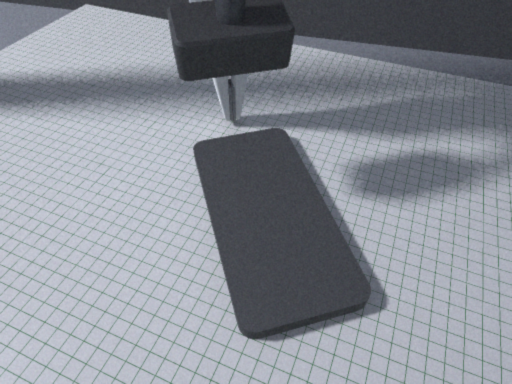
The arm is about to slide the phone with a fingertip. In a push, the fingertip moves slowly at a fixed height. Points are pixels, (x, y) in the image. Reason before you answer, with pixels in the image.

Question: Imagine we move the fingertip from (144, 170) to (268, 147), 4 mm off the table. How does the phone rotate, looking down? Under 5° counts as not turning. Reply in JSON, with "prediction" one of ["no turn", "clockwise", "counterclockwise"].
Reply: Center of mass: (267, 211)
Looking along the push, its line passes 57 mm left of the center of mass.
Pushing on the left turns it clockwise.
Answer: {"prediction": "clockwise"}
